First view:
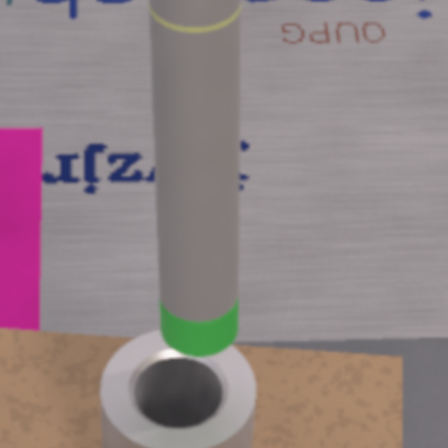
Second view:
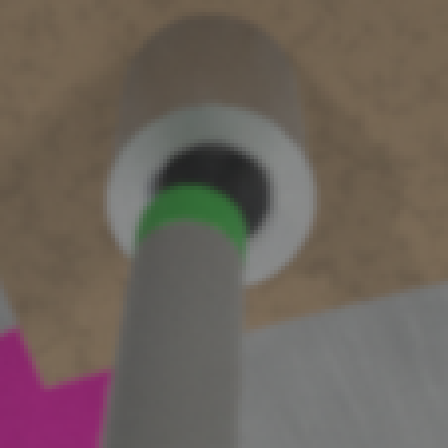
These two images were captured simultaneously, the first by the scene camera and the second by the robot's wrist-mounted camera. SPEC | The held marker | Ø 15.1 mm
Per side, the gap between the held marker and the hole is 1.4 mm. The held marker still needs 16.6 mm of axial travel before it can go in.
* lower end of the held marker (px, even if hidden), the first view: (199, 331)
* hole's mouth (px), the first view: (178, 388)
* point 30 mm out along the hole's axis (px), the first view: (180, 293)
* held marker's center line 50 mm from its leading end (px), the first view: (196, 141)
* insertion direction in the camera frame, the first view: [-0.06, 0.66, 0.75]
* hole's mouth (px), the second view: (211, 201)
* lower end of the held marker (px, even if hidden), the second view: (191, 231)
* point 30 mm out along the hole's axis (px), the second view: (212, 294)
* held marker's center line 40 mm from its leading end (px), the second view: (174, 395)
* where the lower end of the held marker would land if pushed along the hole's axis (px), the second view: (192, 183)
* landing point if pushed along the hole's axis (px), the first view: (197, 382)
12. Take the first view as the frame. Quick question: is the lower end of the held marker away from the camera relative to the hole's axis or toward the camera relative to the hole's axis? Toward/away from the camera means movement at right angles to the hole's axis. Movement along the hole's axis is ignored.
away
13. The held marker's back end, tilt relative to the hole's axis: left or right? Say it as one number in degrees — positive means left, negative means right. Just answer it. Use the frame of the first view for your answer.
2
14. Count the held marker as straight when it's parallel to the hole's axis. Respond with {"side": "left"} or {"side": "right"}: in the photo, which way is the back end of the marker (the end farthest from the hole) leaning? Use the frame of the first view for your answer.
{"side": "left"}
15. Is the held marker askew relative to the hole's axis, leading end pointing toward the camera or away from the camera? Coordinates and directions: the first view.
toward
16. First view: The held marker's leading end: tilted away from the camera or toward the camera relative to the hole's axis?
toward
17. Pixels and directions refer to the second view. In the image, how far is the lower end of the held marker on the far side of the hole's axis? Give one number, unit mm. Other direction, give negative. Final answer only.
-3
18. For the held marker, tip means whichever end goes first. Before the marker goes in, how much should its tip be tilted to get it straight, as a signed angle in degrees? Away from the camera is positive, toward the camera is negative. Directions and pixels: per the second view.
+3°
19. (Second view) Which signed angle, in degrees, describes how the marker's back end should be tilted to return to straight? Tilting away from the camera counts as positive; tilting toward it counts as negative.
-3°
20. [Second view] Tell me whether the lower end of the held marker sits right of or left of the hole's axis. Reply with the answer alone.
left
